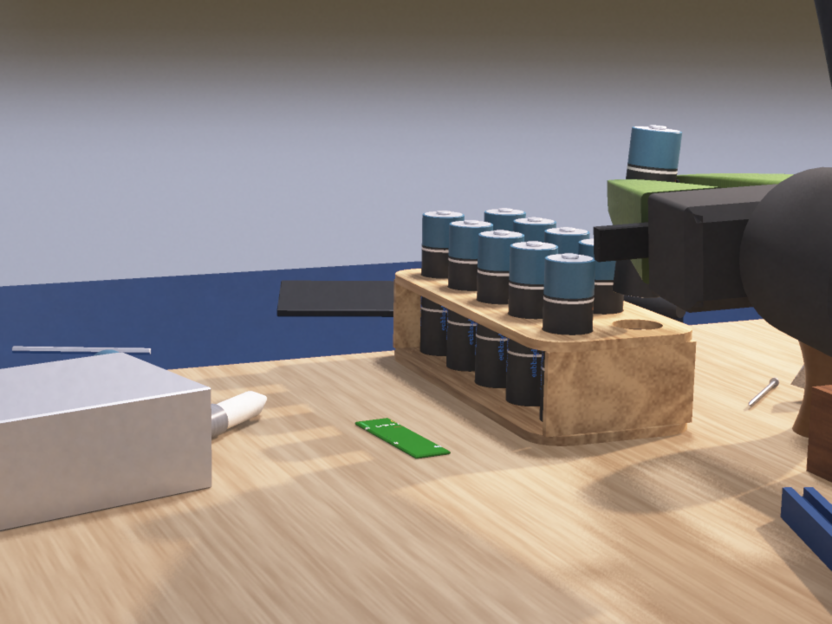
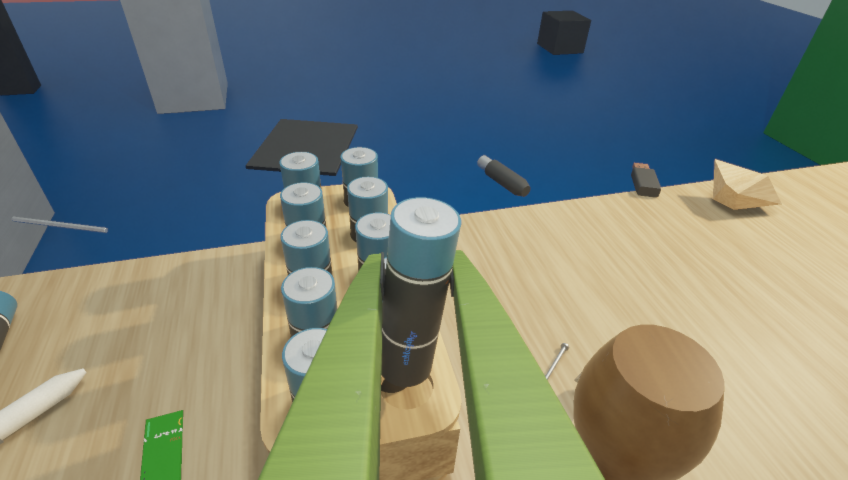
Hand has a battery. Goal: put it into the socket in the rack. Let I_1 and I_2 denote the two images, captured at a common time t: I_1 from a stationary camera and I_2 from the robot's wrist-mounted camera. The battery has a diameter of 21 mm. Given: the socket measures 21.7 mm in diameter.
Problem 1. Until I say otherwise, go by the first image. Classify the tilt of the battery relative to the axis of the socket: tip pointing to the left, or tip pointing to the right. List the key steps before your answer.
Tip at (636, 293)
50 mm back along its center line: (651, 176)
If it were straight, that would be at (642, 176)
The difference has a component of 9.0 px to the right
At about 2.41 px/mm, that's 9.0 / 2.41 = 3.7 mm
Its top leans asin(3.7 / 50) = 4° that way, so its tip points to the left
So: left
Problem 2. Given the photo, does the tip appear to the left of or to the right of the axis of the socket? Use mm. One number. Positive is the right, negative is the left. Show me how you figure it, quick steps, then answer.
Tip at (636, 293), socket at (637, 324)
Gap along the axis ≈ 13.6 mm
Pushed straight in, it lands at (635, 324)
Its miss has a component of 2.0 px to the left
Scale that way ≈ 2.36 px/mm
Offset = 2.0 / 2.36 = 0.8 mm
So: -0.8
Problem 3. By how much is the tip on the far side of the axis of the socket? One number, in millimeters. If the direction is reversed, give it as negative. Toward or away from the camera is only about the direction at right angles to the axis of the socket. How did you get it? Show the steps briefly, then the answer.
The first image: tip at (636, 293), socket at (637, 324)
The second image: tip at (404, 364), socket at (406, 385)
Let g be the gap along the axis, d the offset away from the first image's camera, and s the offset to the right in the first image
s ≈ -0.8 mm
In the first image it looks 13.2 mm out along the axis: 0.98 g + 0.21 d = 13.2
In the second image it looks 7.7 mm out along the axis: 0.57 g + 0.79 d - 0.25 s = 7.7
Solving: g = 13.5 mm, d = -0.3 mm
So: -0.3
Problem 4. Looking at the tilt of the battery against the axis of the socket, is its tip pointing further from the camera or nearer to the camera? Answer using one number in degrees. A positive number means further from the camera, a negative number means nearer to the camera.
-2
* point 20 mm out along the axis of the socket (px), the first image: (639, 278)
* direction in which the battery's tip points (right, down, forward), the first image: [-0.09, 0.98, 0.18]
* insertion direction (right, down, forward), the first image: [-0.02, 0.98, 0.20]
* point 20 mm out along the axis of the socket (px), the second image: (407, 353)
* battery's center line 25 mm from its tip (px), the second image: (411, 320)
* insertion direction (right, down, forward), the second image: [-0.04, 0.78, 0.62]
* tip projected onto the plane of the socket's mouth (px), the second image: (404, 385)
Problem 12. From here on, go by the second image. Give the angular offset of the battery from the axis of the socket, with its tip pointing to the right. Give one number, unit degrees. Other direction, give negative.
-5
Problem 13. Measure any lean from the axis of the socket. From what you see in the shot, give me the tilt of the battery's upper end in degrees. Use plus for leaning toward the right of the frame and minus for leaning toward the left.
5°
